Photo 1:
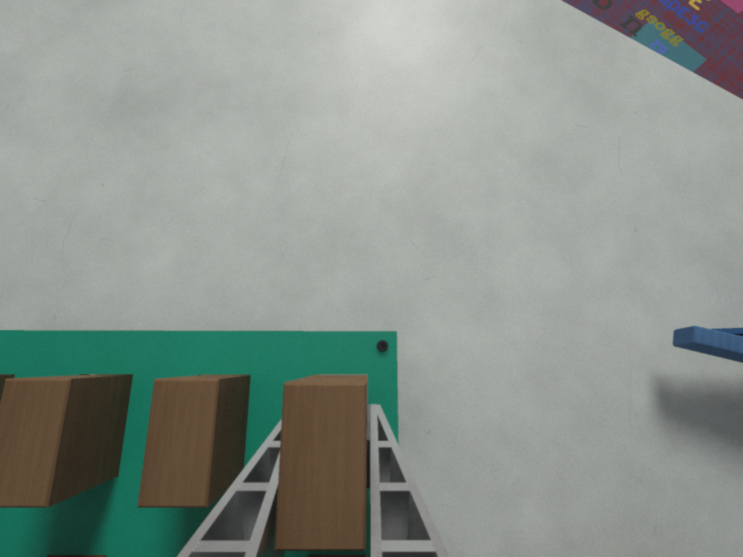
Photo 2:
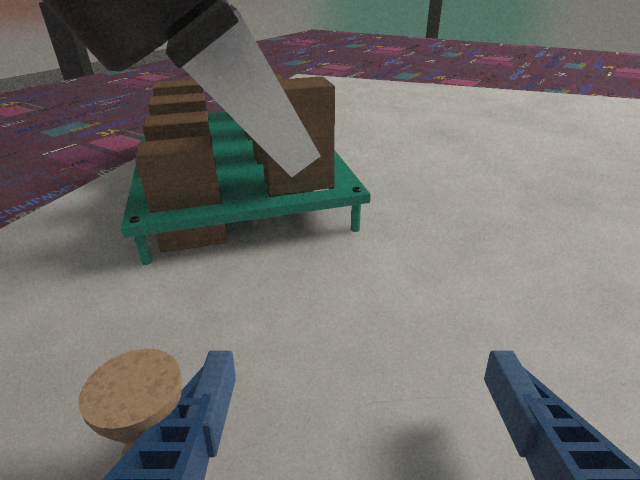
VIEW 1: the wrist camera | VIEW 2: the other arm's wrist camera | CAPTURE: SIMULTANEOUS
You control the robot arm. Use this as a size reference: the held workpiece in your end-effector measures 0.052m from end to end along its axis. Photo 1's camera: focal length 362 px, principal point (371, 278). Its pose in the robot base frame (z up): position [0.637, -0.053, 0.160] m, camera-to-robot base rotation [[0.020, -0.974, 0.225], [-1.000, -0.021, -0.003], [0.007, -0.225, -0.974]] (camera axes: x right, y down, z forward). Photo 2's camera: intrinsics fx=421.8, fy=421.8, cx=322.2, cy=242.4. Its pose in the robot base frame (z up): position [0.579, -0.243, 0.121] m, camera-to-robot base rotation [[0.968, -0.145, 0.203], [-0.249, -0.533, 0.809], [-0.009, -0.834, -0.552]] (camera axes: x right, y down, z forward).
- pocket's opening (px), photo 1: (340, 424)
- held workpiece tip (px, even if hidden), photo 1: (340, 423)
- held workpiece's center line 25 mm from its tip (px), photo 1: (334, 438)
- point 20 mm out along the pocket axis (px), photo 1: (335, 435)
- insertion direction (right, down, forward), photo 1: [-0.01, 0.22, 0.97]
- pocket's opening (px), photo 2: (298, 184)
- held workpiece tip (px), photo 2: (298, 184)
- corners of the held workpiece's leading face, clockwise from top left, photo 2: (265, 181), (323, 174), (332, 187), (271, 196)
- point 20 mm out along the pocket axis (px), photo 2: (296, 148)
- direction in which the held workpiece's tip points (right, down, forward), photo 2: [0.01, 0.83, 0.55]
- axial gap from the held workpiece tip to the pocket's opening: 0.2 mm
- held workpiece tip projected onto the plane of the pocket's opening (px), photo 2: (298, 184)
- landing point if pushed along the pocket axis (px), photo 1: (340, 423)
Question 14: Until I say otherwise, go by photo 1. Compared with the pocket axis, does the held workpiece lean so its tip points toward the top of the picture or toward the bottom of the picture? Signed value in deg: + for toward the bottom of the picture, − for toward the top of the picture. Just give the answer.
0
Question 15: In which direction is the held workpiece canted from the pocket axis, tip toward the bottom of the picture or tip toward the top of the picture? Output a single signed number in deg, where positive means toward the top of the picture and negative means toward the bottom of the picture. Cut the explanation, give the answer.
0
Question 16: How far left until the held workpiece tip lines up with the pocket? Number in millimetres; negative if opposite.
0.1
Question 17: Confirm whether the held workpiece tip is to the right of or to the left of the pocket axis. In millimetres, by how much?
0.1 mm right
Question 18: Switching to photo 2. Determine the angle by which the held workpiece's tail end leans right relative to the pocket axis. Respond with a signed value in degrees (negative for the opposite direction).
0
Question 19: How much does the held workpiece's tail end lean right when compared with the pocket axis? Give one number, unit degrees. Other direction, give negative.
0
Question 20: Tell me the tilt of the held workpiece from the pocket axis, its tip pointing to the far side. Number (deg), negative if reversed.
0
